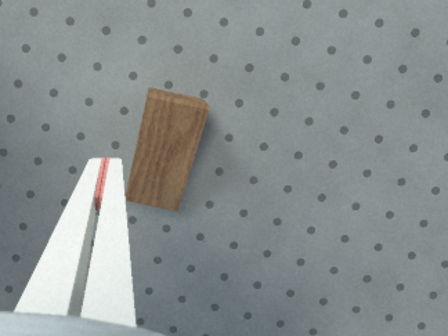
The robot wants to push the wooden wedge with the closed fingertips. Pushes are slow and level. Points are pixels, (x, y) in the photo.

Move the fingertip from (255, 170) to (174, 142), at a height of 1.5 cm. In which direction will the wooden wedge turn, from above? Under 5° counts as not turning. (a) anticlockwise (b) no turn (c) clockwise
b
